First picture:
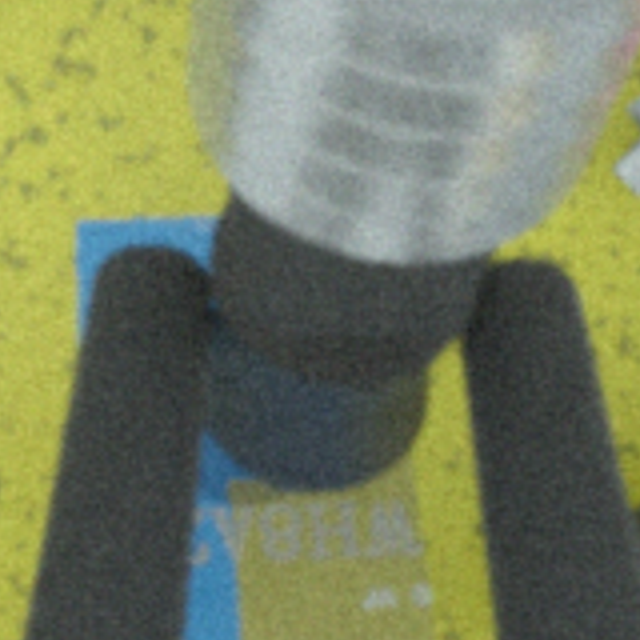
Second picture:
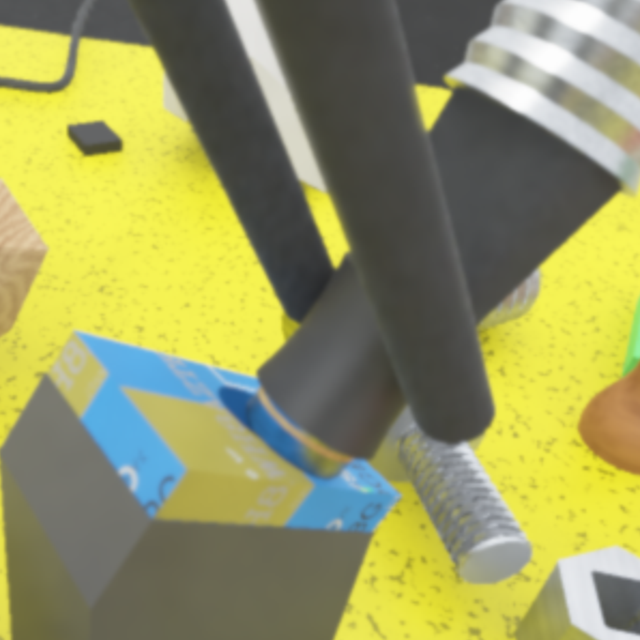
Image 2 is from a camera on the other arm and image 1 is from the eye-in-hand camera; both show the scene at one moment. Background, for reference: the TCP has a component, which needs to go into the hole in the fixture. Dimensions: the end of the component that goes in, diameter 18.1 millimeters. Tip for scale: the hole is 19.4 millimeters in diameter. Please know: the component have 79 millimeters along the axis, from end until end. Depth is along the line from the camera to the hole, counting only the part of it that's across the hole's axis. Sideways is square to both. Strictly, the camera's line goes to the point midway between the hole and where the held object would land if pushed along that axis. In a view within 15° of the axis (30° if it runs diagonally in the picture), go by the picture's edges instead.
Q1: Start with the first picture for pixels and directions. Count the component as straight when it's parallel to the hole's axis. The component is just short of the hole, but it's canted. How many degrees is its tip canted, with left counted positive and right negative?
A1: +3°
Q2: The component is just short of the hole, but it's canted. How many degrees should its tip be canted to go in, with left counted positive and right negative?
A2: -3°
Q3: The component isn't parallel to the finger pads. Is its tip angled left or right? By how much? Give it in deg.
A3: left, 5°
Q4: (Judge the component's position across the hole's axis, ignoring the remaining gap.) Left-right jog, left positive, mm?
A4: 5.8 mm
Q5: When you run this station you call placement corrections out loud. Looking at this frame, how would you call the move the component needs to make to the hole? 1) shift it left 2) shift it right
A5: 1
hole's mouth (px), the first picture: (242, 409)
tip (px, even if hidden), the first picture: (303, 408)
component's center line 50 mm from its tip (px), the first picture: (381, 122)
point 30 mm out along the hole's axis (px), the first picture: (253, 255)
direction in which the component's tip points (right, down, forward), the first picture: [-0.06, 0.55, 0.83]
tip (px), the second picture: (290, 441)
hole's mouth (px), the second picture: (268, 421)
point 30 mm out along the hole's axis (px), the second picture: (377, 268)
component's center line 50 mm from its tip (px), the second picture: (508, 171)
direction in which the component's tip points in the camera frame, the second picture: [-0.52, 0.78, 0.35]
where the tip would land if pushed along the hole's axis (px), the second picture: (288, 444)
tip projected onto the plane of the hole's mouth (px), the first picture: (303, 411)
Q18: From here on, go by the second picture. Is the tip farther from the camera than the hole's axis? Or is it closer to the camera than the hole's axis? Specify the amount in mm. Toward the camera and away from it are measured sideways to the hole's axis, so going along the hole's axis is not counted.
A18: closer, 3.4 mm
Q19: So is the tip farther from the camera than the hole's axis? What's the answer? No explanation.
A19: no
